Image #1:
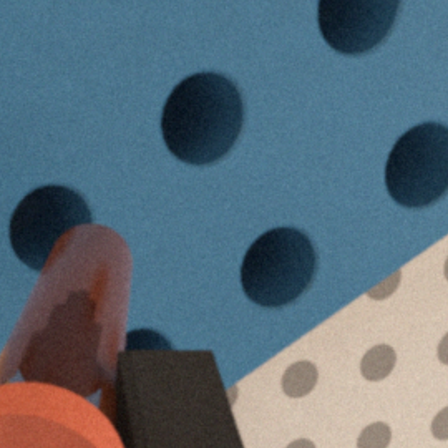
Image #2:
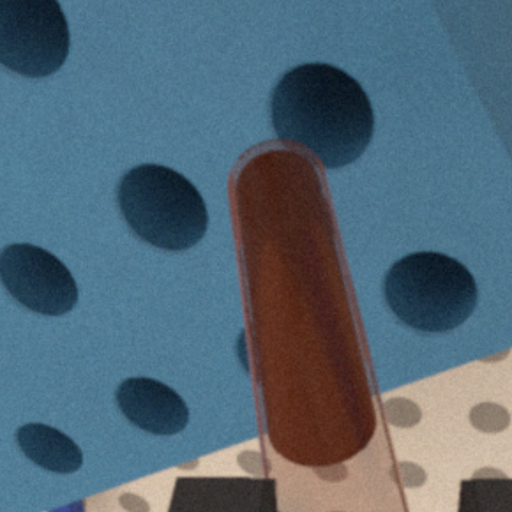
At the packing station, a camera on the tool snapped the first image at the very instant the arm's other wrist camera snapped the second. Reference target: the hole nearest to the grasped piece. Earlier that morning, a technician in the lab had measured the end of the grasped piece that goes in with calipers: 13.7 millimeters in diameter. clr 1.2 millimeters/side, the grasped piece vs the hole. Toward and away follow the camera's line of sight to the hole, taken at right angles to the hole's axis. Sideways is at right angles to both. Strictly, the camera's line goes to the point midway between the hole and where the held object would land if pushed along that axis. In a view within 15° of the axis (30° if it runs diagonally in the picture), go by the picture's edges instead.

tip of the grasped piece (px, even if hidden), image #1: [90, 264]
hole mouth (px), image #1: [51, 230]
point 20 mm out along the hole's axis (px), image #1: [84, 251]
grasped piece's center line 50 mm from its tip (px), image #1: [63, 358]
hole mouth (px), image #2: [320, 120]
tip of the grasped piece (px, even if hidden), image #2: [276, 184]
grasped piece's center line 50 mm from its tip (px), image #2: [323, 435]
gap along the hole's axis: 21.6 mm
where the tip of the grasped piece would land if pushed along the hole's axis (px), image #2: [315, 107]
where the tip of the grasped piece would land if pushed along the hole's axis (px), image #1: [55, 240]
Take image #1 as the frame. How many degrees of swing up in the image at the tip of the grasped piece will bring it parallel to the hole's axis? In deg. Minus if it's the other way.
-1
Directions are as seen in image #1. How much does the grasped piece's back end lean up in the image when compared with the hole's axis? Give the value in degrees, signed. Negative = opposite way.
-1
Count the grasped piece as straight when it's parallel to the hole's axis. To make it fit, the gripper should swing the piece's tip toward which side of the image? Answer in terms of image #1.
Left
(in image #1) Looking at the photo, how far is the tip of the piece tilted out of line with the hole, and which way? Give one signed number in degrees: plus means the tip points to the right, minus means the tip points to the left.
21°
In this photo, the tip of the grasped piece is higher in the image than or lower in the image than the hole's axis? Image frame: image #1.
lower
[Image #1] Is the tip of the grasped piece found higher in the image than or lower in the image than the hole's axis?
lower
